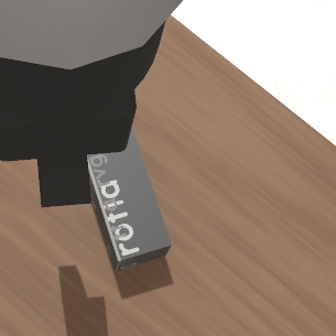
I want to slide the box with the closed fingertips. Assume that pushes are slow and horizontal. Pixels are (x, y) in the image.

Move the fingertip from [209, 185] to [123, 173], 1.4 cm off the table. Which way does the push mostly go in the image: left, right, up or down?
left

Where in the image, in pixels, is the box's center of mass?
[123, 200]

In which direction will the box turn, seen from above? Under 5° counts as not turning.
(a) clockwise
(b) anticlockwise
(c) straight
b
